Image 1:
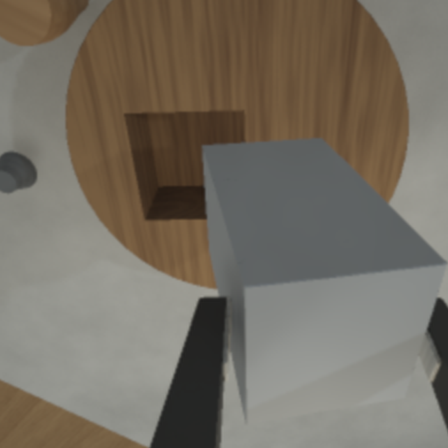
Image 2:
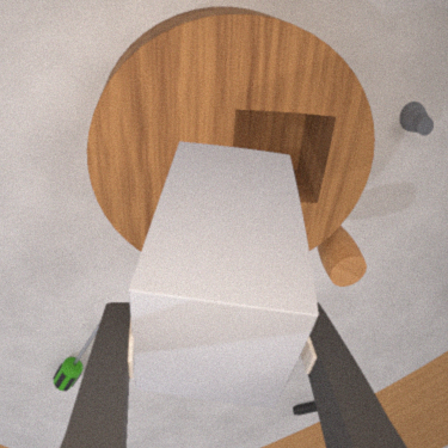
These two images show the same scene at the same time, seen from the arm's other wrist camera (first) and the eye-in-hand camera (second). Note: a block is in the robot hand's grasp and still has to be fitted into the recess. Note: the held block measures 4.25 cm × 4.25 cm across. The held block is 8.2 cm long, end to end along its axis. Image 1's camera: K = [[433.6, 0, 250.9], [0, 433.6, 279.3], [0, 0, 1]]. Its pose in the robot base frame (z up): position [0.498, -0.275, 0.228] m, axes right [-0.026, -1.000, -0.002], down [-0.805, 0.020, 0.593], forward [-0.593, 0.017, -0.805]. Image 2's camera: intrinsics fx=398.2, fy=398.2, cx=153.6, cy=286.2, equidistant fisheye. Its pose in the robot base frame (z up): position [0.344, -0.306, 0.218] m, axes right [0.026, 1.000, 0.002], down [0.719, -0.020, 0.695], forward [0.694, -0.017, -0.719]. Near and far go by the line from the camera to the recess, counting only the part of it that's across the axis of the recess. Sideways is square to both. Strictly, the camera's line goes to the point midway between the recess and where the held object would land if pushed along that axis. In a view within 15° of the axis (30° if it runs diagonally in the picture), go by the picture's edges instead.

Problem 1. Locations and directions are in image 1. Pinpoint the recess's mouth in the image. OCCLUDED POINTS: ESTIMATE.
(190, 169)
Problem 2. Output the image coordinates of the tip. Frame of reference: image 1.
(262, 197)
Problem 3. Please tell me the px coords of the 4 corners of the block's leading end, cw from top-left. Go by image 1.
(201, 145), (321, 137), (311, 240), (209, 251)
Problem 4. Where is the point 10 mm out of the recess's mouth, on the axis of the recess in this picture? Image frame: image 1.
(187, 178)
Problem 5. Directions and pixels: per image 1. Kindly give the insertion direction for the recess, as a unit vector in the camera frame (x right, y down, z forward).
[0.00, -0.59, 0.81]
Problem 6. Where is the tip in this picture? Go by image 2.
(229, 194)
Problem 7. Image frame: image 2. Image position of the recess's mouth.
(281, 159)
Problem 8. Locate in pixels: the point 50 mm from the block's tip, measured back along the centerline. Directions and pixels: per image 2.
(222, 276)
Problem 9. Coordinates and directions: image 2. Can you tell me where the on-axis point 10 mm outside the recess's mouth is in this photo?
(286, 168)
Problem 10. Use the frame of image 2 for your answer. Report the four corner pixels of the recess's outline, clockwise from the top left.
(235, 109), (336, 116), (317, 203), (227, 201)
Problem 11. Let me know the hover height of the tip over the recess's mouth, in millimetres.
32.0 mm
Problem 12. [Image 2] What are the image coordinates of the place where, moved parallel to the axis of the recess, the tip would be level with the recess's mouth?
(218, 160)
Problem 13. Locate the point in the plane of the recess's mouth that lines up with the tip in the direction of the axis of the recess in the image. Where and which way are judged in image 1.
(260, 165)
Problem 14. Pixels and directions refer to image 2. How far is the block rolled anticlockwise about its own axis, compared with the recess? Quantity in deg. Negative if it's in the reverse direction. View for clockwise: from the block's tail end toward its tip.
-1
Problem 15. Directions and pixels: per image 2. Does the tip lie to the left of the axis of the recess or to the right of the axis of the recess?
Left
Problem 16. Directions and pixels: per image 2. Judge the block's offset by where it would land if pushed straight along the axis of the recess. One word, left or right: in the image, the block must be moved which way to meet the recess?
right
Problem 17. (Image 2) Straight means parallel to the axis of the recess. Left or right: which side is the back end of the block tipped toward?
Left
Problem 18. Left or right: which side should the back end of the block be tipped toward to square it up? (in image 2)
Right
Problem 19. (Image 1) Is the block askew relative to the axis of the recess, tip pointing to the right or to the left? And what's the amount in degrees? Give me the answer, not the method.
Left, 11°
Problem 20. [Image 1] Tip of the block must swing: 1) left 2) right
2
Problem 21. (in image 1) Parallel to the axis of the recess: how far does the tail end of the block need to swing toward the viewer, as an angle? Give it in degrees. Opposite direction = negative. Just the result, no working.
-2
